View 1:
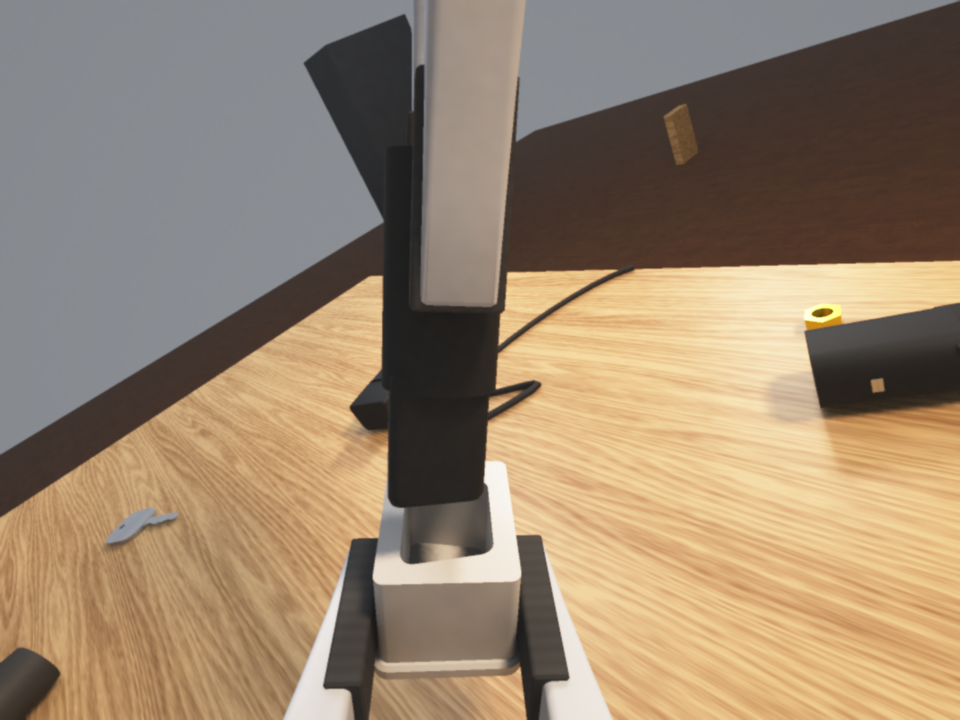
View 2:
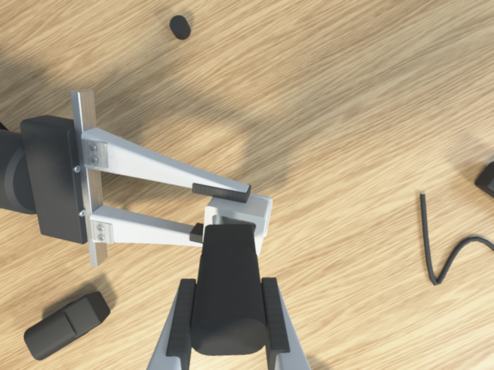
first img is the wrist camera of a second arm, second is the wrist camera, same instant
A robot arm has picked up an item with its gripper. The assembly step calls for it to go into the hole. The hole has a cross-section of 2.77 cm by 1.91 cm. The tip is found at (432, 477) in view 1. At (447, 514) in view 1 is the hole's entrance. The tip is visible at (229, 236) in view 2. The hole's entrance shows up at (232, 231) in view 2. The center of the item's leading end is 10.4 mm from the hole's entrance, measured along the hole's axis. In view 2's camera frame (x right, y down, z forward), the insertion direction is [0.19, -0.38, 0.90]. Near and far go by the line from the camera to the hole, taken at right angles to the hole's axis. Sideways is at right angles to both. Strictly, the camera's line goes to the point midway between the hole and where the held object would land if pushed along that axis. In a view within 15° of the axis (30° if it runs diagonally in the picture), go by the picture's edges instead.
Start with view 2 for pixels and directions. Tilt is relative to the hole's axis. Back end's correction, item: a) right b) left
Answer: b

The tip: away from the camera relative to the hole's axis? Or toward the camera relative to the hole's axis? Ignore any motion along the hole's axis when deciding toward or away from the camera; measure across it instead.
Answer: Toward

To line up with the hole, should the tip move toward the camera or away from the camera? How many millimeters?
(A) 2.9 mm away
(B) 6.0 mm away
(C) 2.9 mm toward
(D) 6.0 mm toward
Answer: A

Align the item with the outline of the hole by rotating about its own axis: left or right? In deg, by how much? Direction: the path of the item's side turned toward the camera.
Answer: Right, 5°

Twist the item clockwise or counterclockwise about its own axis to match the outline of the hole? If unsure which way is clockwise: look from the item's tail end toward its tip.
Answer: Clockwise
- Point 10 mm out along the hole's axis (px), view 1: (447, 478)
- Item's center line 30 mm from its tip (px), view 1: (438, 337)
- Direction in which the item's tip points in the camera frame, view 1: [-0.05, 0.97, 0.23]
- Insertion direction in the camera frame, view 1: [-0.02, 0.89, 0.46]
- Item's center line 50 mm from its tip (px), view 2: (228, 308)
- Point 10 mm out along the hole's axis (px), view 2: (228, 240)
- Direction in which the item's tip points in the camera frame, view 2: [-0.05, -0.46, 0.89]
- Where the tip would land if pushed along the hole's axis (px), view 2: (233, 227)
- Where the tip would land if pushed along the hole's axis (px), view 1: (433, 514)

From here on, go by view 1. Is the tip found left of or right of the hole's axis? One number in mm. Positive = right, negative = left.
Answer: -3.0

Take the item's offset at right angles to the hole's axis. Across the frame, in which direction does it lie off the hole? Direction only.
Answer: left

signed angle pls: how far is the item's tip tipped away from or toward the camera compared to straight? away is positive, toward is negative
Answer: -14°
